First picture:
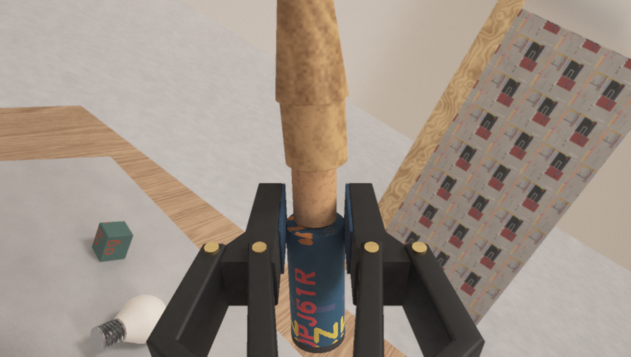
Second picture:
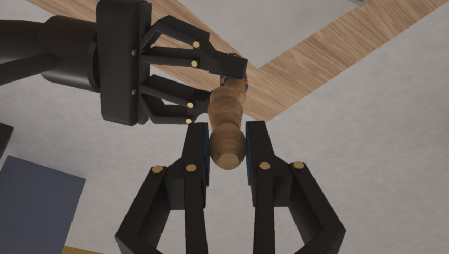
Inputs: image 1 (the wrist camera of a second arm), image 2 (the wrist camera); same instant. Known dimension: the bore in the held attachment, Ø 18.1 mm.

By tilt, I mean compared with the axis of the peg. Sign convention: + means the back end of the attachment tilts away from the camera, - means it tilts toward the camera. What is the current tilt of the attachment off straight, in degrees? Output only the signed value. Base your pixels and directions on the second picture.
-3
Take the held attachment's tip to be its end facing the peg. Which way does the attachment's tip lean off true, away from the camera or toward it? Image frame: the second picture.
Away
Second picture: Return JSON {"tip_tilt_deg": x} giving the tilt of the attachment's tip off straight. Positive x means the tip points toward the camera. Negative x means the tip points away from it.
{"tip_tilt_deg": -3}
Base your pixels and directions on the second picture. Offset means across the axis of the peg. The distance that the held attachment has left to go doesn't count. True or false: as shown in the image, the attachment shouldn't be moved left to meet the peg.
True
